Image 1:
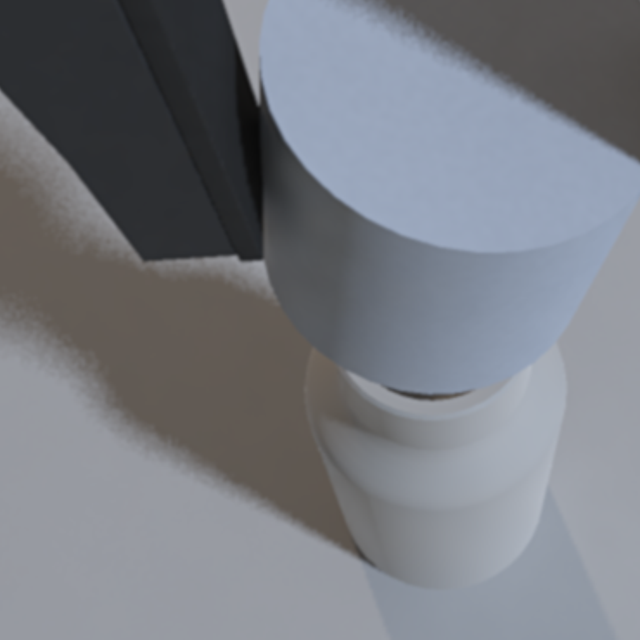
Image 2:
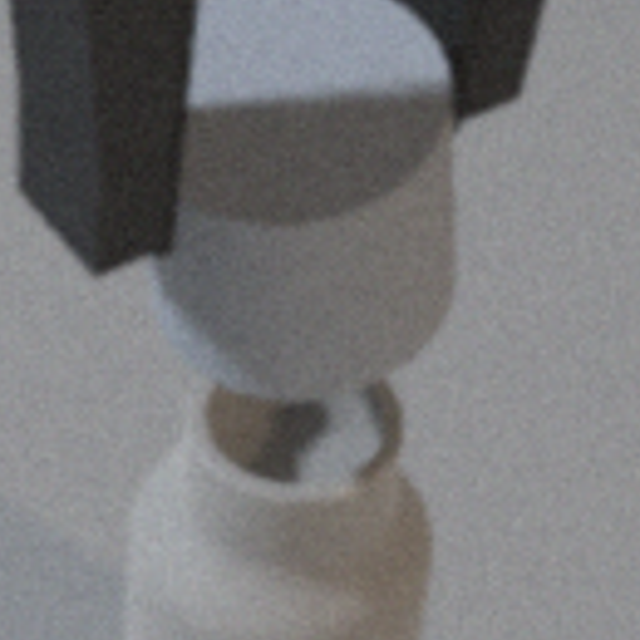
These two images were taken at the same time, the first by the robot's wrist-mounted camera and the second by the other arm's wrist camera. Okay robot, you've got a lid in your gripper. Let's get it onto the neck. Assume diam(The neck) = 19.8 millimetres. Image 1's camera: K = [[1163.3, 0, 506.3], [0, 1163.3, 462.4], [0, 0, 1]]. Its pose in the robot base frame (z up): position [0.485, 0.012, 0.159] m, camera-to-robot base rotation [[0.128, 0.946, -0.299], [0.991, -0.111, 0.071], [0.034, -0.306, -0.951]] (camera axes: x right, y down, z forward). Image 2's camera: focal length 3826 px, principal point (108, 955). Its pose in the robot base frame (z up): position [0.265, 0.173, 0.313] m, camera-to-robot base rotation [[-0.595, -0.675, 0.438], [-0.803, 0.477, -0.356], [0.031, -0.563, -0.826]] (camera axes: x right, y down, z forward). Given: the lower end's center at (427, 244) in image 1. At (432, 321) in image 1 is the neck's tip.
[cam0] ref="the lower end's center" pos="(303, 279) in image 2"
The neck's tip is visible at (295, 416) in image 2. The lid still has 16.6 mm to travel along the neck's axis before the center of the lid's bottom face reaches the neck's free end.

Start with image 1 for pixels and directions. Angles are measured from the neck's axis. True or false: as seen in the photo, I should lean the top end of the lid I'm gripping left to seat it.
True
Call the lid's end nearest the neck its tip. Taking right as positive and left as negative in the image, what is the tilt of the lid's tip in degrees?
-9°
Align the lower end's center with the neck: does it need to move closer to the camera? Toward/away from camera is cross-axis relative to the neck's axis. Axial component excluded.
no
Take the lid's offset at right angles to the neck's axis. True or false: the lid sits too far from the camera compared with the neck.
False
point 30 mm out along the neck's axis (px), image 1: (420, 141)
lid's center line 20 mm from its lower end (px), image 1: (465, 94)
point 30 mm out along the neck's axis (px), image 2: (320, 172)
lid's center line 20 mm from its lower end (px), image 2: (289, 123)
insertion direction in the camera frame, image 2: [-0.03, 0.56, 0.83]
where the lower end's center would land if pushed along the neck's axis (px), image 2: (289, 410)
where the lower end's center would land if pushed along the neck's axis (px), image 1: (432, 329)
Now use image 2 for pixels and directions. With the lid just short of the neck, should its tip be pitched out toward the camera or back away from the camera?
Out toward the camera
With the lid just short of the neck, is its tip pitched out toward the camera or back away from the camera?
Back away from the camera
